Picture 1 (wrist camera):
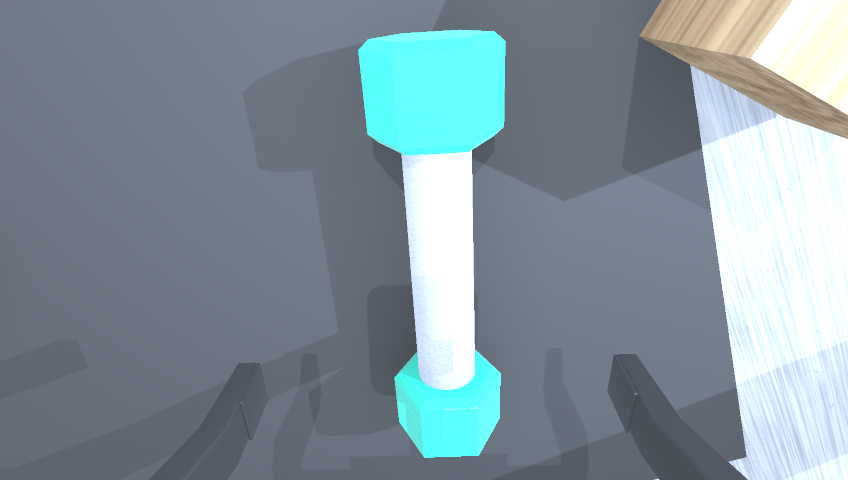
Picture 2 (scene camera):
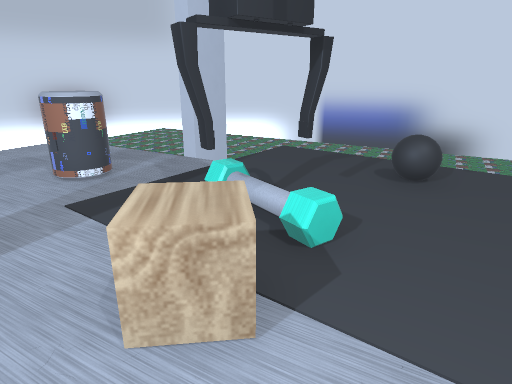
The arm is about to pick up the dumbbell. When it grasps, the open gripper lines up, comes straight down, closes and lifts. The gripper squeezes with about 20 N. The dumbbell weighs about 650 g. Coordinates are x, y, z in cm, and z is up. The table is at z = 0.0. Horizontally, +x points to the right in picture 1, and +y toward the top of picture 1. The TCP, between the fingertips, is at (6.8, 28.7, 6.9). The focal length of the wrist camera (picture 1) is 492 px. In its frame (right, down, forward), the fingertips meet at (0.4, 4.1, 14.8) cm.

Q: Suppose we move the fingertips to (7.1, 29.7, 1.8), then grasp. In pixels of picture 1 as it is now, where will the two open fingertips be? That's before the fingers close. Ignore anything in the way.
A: (307, 268) and (578, 261)

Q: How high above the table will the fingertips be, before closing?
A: 1.8 cm

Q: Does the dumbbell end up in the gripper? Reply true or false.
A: true
